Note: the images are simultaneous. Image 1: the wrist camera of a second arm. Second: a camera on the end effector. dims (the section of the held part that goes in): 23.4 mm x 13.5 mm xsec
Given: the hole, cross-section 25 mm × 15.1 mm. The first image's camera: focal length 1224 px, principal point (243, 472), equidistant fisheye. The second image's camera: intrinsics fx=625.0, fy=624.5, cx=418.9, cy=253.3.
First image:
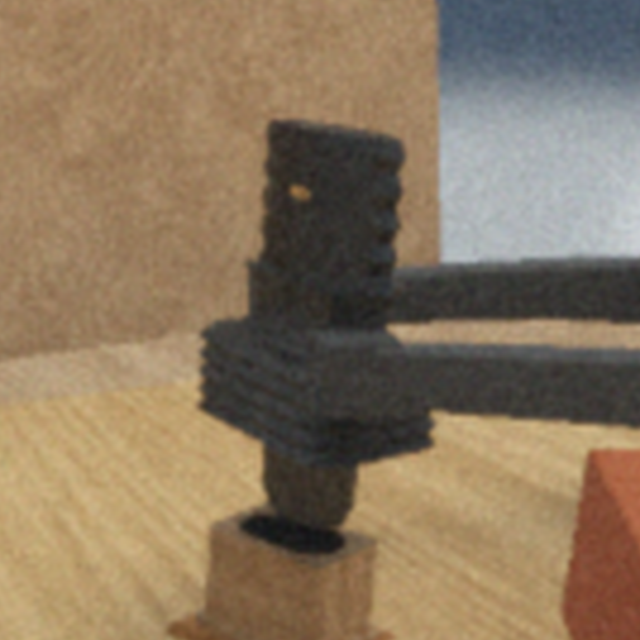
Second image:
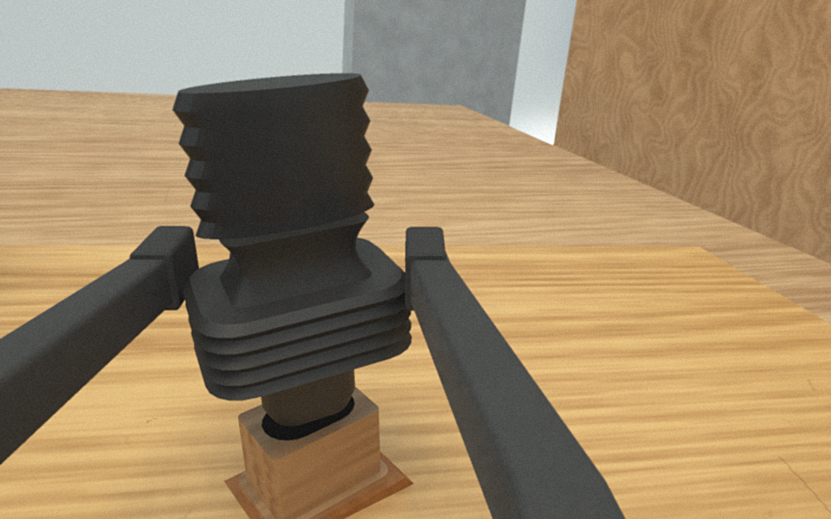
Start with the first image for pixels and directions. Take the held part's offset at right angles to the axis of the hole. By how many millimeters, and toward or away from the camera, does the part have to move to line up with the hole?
1.8 mm toward the camera.
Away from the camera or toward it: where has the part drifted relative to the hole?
Away from it
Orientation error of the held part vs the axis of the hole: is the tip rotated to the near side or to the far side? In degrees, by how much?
Far side, 1°
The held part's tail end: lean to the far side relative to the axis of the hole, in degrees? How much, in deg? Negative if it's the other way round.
-1
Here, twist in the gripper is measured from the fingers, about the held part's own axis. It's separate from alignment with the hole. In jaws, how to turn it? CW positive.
+26°
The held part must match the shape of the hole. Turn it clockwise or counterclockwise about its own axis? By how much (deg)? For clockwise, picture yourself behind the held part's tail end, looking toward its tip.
Counterclockwise, 12°
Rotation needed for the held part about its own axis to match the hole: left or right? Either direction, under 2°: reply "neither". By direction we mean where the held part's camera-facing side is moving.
Right
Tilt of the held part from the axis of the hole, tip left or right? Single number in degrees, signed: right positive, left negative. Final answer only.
-1
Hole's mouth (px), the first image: (292, 533)
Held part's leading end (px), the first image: (306, 511)
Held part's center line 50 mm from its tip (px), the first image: (323, 277)
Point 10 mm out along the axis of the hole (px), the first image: (294, 489)
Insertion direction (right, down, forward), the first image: [-0.03, 0.93, 0.36]
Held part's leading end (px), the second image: (310, 406)
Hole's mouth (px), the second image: (309, 412)
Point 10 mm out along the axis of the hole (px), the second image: (306, 380)
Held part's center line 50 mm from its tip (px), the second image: (290, 221)
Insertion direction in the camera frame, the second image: [-0.01, 0.91, 0.42]
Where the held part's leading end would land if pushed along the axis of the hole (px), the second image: (311, 420)
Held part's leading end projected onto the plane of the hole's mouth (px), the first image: (305, 530)
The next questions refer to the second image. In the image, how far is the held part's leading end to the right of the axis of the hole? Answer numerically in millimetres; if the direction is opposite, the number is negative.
+0.5
